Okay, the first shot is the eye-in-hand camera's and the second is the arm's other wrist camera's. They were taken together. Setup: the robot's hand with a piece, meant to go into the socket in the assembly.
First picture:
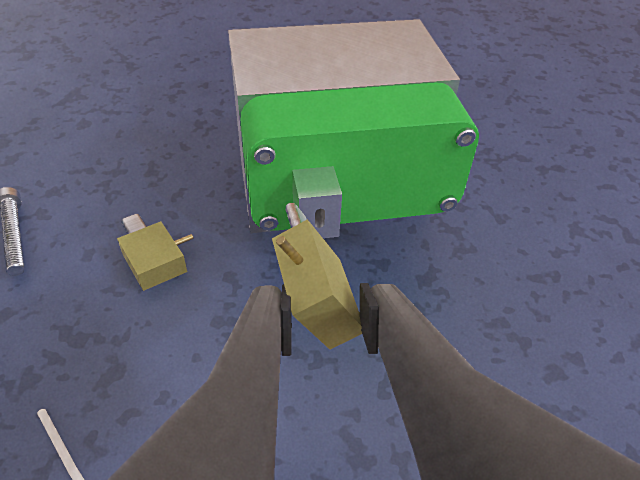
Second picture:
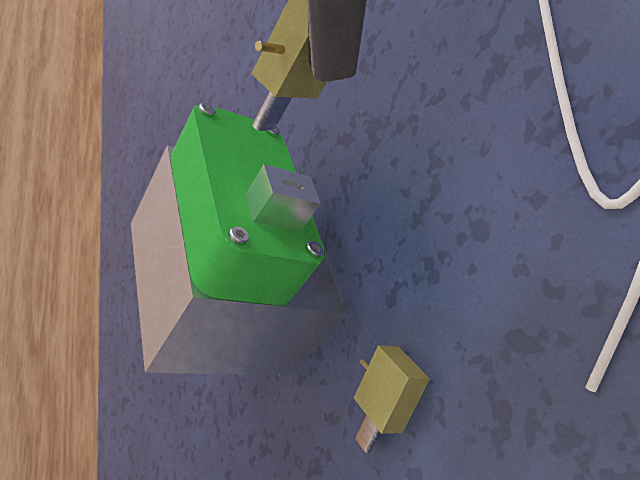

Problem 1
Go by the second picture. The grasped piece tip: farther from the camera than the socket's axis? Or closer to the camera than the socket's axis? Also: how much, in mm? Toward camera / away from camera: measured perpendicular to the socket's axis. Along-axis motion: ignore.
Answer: Closer, 22.7 mm
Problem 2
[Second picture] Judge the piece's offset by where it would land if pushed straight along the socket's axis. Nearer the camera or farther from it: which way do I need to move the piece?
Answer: Farther from it.
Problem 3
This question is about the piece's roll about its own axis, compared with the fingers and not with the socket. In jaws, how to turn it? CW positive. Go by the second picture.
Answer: +27.9°
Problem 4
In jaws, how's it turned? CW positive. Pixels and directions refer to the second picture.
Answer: -27.9°
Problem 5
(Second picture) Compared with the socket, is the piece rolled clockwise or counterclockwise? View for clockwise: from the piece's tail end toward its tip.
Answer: Counterclockwise
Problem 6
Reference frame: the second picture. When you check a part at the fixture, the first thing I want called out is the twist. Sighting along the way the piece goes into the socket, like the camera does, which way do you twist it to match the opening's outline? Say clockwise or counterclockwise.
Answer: clockwise
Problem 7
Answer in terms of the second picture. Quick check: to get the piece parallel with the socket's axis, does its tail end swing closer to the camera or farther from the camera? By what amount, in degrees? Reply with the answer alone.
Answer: Closer, 3.9°
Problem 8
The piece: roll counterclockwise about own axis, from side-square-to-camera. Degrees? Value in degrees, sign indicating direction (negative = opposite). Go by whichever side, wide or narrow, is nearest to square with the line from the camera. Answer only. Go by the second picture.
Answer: -33.4
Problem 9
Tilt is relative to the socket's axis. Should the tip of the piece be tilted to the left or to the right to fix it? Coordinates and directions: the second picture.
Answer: The tip should be tilted to the left.
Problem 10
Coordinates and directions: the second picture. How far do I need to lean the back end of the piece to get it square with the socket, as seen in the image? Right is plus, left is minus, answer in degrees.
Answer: 1.6°
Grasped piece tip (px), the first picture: x=295, y=212
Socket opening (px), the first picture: x=319, y=218
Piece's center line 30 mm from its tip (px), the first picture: x=326, y=310
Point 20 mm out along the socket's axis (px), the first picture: x=332, y=266
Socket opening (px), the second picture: x=292, y=184
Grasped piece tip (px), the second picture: x=263, y=127
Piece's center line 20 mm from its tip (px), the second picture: x=300, y=60
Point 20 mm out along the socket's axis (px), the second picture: x=324, y=136
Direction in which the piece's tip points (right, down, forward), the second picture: [-0.50, 0.69, 0.52]
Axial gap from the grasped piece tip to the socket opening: 23.3 mm
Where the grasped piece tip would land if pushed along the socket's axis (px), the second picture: x=226, y=190
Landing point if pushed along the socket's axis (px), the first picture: x=283, y=154
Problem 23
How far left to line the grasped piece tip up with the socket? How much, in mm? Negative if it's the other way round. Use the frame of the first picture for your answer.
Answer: -6.0
